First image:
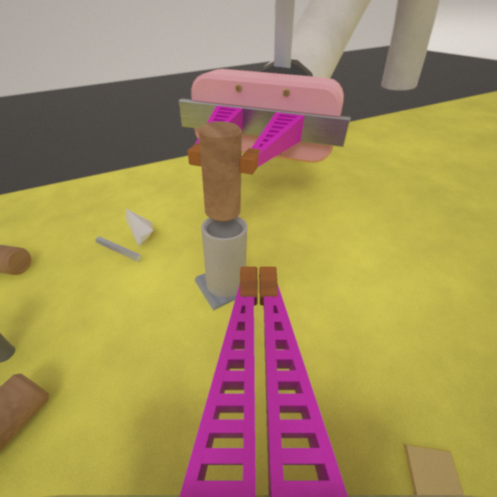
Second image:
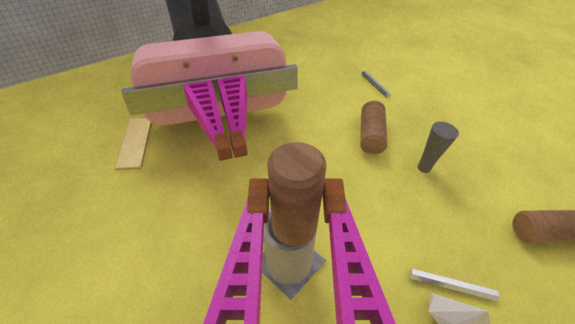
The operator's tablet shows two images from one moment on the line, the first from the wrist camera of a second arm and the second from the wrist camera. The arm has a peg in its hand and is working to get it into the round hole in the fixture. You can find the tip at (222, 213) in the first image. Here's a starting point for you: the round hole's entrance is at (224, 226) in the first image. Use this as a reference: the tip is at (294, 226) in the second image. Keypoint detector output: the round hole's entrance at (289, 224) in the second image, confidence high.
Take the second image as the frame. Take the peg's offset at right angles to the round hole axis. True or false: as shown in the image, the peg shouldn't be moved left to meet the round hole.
False

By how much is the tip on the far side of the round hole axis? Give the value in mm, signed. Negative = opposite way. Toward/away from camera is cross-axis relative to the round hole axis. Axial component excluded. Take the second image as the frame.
-4
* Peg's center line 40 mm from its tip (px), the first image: (220, 145)
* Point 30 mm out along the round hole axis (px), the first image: (223, 179)
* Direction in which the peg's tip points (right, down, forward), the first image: [-0.04, 0.77, 0.64]
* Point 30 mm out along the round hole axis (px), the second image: (289, 190)
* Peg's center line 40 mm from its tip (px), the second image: (296, 176)
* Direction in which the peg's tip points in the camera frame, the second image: [0.00, 0.62, 0.78]
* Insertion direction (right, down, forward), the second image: [0.00, 0.62, 0.78]
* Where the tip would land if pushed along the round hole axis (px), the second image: (294, 232)
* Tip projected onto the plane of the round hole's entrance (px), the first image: (223, 221)

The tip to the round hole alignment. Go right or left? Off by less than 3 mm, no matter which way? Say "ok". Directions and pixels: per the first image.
ok

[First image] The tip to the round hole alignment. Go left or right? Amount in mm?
Right, 1 mm
